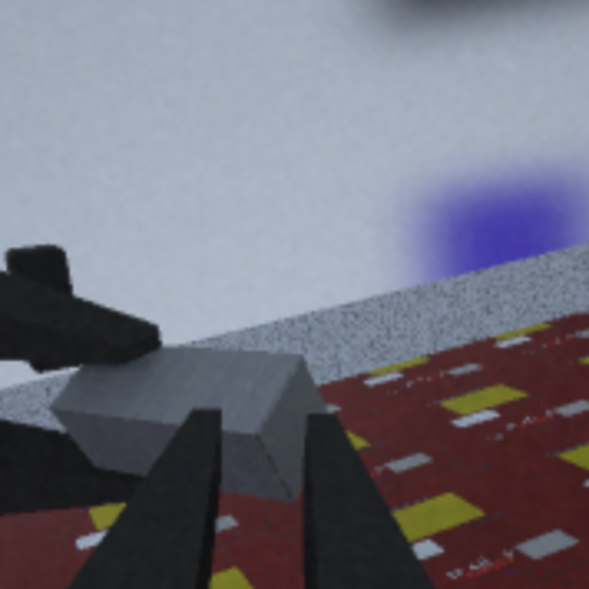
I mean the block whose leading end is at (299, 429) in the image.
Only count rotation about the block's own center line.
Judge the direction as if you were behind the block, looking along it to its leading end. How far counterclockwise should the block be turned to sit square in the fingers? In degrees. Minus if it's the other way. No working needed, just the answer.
+27
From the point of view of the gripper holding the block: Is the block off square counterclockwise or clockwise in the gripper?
clockwise
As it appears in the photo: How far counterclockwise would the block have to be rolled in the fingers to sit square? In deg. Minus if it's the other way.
-27
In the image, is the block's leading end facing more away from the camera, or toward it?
toward
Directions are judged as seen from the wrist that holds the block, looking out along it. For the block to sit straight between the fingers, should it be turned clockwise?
no
